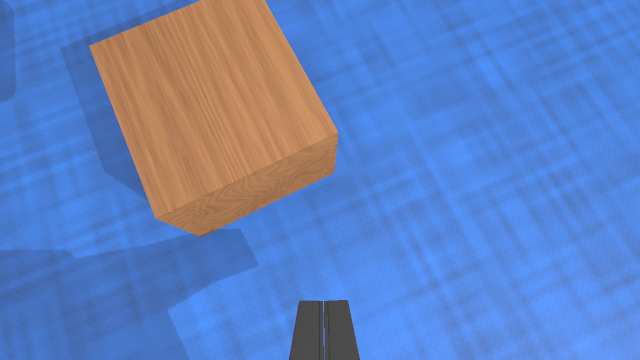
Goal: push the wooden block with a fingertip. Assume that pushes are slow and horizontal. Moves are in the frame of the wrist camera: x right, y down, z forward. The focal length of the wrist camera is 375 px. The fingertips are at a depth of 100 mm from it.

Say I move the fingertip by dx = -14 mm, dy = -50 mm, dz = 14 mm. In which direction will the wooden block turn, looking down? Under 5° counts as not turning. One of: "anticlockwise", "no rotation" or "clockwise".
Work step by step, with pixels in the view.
The push goes from [323, 316] to [278, 134].
In the view, it goes mostly up.
The center of mass is at [225, 116]. Projected to the push's height, it's at [213, 95].
The push's line passes right of the center of mass.
Pushing up, right of the center of mass, turns it counterclockwise.
Answer: anticlockwise

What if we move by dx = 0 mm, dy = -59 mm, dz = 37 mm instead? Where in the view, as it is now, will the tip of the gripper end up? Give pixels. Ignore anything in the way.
[322, 116]
